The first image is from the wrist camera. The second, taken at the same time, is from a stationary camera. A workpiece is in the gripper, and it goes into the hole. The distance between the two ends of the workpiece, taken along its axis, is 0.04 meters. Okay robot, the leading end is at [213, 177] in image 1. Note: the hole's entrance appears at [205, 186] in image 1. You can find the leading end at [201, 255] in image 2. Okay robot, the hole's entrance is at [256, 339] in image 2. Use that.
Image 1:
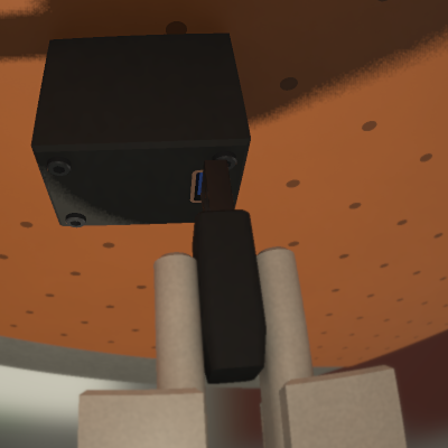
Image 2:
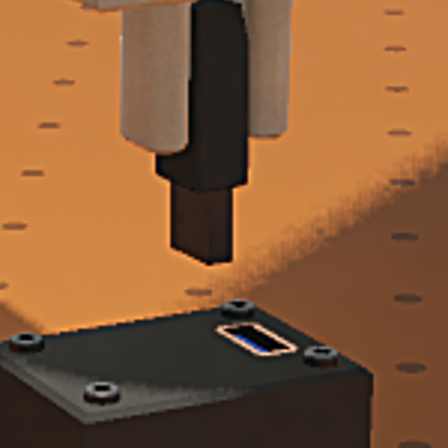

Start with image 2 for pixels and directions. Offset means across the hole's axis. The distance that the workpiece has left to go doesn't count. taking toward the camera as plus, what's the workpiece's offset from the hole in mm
-14 mm
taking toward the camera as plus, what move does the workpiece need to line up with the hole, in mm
+14 mm
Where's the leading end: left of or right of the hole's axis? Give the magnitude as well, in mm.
left, 9 mm
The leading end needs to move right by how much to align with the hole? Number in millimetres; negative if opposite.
9
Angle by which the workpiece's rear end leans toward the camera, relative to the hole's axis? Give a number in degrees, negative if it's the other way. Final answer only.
-2
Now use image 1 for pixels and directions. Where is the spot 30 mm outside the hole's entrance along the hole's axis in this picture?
[216, 306]
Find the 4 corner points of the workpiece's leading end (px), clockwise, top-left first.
[203, 159], [227, 158], [221, 193], [200, 194]
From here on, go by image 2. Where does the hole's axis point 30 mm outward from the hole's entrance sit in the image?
[261, 147]
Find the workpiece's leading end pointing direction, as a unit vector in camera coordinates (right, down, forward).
[0.04, 0.95, 0.31]
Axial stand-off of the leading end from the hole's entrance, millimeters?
9 mm
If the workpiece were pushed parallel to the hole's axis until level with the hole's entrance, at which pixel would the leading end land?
[199, 307]
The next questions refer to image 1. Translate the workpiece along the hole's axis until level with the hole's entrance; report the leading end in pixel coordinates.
[209, 143]
